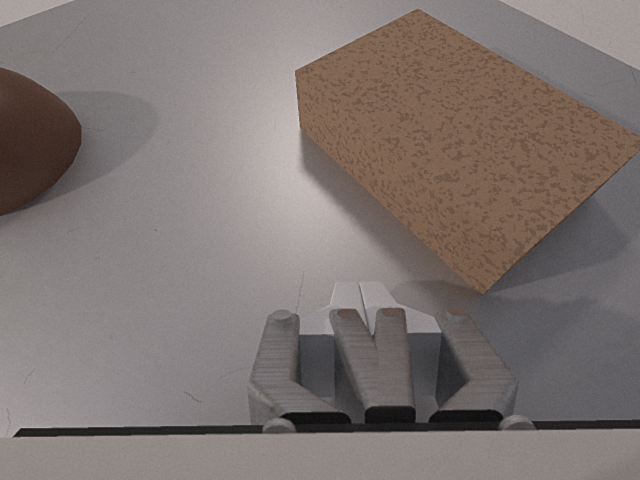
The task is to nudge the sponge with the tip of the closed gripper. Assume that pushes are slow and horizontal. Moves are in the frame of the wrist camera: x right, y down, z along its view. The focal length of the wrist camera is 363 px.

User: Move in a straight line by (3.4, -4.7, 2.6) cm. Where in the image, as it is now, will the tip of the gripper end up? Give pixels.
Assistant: (443, 170)

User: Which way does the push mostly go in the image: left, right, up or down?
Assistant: up

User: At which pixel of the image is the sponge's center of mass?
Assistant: (445, 133)

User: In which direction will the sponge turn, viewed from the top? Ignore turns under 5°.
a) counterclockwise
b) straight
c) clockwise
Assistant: a

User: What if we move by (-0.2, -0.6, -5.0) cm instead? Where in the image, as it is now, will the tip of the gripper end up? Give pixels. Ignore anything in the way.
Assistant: (379, 326)

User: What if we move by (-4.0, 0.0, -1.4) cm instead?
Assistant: (211, 317)

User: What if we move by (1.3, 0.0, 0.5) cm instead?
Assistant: (398, 305)
